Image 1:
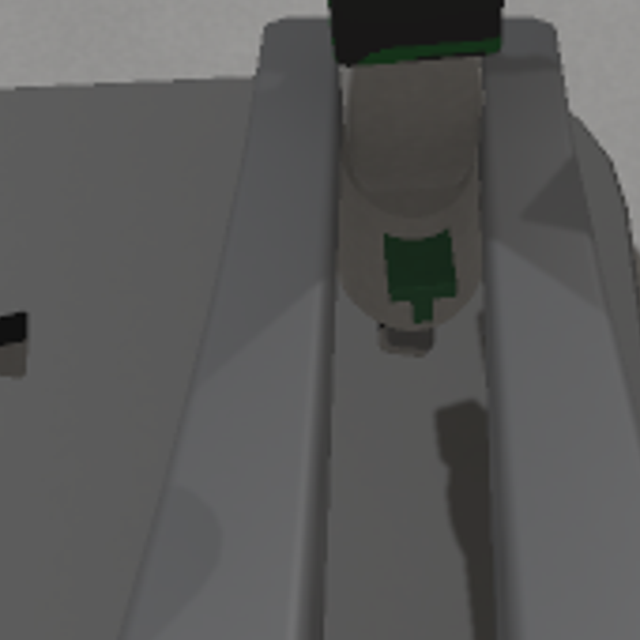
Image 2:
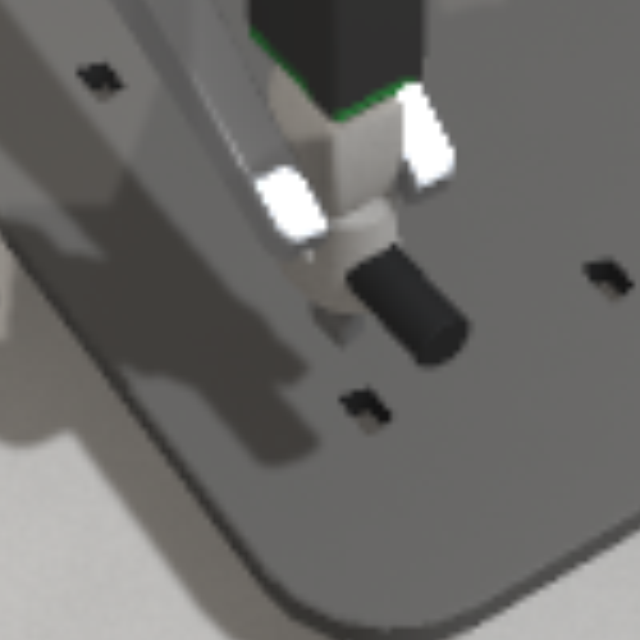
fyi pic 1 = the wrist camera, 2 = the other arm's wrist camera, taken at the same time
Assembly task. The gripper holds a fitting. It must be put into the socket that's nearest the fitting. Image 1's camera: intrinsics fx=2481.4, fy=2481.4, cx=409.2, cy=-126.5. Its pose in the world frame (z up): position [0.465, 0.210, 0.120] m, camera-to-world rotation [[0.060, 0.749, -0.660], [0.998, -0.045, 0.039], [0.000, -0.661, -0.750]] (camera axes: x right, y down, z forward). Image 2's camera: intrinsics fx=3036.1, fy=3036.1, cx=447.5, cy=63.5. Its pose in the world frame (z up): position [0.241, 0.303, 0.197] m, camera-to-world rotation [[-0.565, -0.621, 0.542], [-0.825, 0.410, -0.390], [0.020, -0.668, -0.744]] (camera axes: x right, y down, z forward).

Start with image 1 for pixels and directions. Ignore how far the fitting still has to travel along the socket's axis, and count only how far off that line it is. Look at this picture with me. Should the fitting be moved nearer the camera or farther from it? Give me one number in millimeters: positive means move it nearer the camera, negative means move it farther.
-4.4 mm
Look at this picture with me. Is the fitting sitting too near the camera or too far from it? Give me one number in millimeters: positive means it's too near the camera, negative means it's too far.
+4.4 mm
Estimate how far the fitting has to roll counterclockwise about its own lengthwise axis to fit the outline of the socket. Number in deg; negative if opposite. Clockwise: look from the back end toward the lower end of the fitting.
-3
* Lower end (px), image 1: [407, 319]
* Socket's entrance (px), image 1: [401, 324]
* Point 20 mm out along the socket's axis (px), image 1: [400, 158]
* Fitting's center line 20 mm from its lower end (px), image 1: [407, 142]
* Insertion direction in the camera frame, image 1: [0.00, 0.66, 0.75]
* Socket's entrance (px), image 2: [367, 410]
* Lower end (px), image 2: [338, 325]
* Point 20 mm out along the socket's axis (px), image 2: [367, 274]
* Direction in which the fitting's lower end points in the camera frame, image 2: [-0.02, 0.67, 0.74]
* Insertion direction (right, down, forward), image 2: [-0.02, 0.67, 0.74]
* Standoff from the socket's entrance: 7.9 mm
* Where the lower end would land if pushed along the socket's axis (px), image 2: [339, 377]
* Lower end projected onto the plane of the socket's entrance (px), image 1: [407, 381]
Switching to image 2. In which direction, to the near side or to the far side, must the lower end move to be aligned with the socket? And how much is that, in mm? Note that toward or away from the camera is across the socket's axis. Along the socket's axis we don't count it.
Near side, 3.6 mm
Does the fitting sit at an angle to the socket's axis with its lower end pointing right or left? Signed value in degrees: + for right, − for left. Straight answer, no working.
0
